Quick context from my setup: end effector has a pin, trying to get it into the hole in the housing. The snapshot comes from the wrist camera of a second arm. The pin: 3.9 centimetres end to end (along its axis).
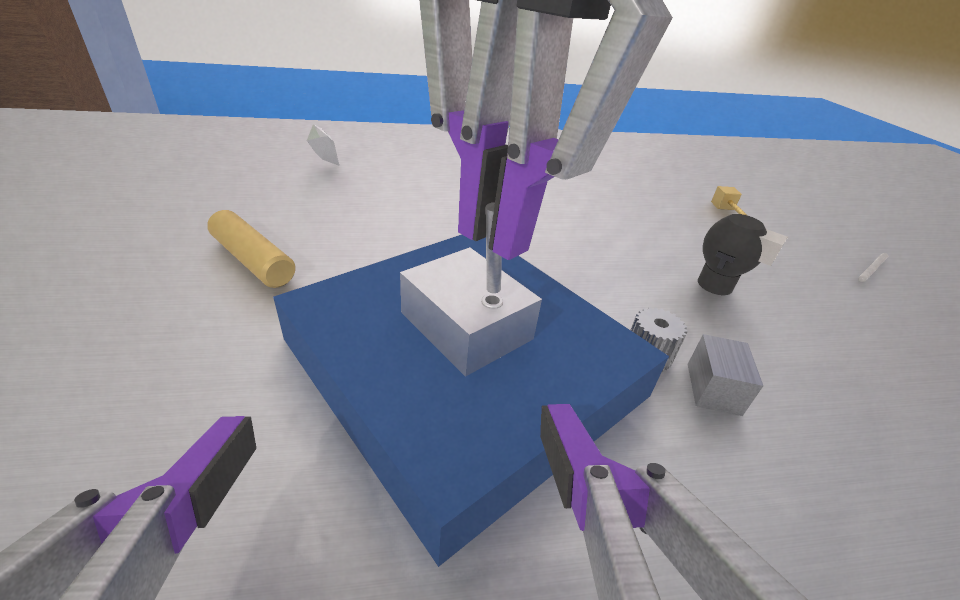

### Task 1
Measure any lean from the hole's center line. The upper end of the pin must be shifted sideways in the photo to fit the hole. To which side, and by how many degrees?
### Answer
Right, 5.2°
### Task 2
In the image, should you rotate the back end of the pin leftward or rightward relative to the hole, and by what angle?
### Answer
Rightward, 5.2°
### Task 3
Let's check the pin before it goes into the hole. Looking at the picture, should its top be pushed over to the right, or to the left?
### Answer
Right
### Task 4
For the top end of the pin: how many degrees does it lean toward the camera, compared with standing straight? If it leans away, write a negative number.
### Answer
+5.8°
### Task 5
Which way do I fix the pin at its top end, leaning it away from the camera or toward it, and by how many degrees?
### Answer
Away from the camera, 5.8°
